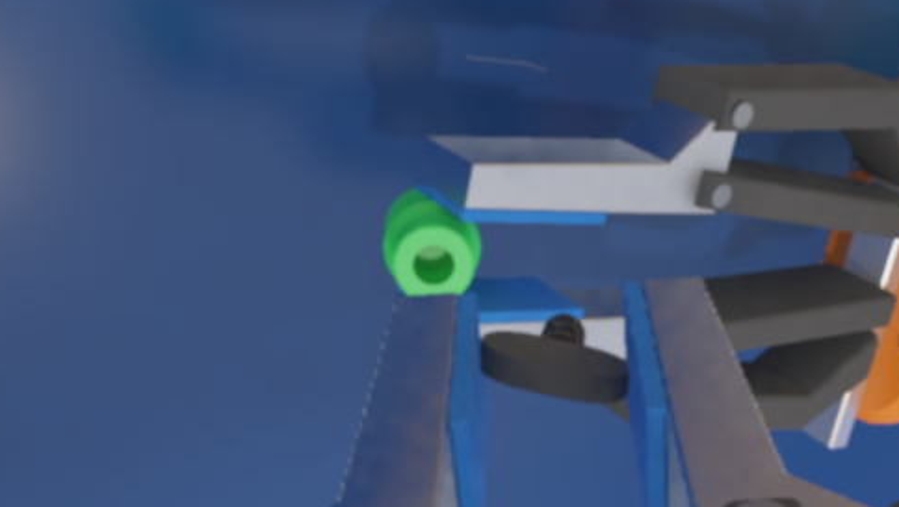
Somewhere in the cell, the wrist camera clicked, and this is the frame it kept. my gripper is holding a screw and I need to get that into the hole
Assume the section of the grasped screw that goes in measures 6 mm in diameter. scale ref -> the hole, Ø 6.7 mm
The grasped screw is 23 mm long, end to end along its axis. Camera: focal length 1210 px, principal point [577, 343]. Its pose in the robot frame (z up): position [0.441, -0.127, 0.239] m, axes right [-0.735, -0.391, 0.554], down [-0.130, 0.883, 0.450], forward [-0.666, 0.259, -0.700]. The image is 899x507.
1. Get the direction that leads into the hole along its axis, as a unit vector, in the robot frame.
[-0.48, -0.01, -0.88]
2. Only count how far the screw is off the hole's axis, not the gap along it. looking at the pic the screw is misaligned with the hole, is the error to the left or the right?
to the right
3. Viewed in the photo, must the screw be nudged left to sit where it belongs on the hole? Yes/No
Yes
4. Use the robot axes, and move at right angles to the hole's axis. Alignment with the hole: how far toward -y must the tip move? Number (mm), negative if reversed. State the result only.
-7.3
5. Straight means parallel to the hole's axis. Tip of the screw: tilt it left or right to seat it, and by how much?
Left by 10°
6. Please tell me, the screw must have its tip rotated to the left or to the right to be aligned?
To the left.
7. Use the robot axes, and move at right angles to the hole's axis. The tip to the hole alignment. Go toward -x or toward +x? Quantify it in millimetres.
12.9 mm +x
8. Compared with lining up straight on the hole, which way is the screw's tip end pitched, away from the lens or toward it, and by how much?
Away from the lens, 8°
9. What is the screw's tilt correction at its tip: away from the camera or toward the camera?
The tip needs 8° toward the camera.
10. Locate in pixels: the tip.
[564, 334]
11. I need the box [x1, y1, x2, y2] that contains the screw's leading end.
[542, 313, 585, 355]
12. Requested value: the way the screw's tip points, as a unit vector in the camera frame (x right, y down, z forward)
[0.06, -0.24, 0.97]
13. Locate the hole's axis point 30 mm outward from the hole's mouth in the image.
[438, 326]
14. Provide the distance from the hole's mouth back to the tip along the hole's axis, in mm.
37.8
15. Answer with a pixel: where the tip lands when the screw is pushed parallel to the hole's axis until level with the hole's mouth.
[535, 256]
